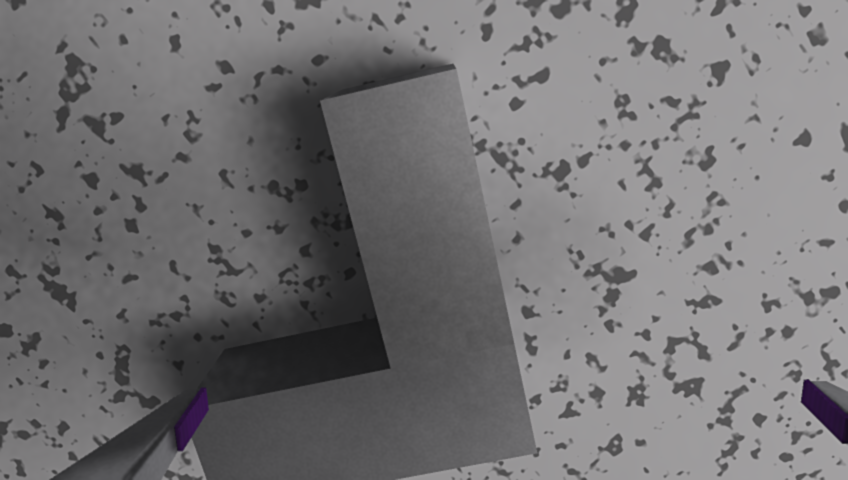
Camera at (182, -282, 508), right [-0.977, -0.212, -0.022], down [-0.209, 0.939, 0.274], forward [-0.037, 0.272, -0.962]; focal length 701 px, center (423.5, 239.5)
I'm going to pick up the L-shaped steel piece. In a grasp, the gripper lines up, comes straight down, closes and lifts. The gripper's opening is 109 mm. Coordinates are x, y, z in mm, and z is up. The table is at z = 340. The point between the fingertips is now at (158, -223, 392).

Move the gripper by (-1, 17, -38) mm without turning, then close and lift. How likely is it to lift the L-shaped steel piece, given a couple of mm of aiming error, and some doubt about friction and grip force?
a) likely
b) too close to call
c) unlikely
c
